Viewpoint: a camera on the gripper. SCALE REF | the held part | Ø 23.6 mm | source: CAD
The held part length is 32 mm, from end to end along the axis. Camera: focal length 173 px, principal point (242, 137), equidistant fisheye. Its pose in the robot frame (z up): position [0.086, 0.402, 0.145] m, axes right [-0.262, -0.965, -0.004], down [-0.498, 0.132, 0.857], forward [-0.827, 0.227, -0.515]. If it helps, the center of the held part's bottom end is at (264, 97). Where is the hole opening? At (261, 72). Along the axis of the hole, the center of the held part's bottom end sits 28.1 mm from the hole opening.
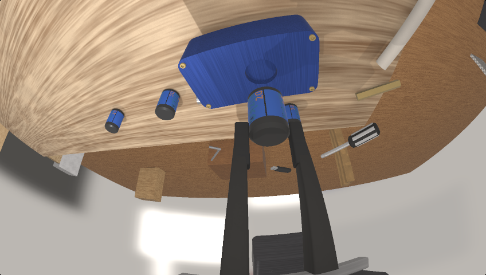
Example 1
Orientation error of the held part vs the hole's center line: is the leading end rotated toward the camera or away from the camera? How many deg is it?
2° away

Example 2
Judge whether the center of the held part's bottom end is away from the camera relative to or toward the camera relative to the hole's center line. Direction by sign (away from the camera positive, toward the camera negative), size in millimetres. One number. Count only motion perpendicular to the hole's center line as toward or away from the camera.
0.2
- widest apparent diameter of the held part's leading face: 29 px
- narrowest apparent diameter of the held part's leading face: 21 px
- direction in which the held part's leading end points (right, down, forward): [-0.01, -0.84, 0.55]
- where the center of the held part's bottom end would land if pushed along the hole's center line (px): (262, 72)

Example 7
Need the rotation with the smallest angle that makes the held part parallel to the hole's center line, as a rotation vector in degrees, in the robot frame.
[-1, -2, 0]

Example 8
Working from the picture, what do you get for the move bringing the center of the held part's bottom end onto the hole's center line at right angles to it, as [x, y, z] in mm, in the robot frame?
[0.2, 0.6, 0.0]

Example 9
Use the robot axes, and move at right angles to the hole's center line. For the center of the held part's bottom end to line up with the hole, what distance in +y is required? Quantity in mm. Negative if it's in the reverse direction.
0.6

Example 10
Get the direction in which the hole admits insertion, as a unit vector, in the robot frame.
[0.00, 0.00, -1.00]
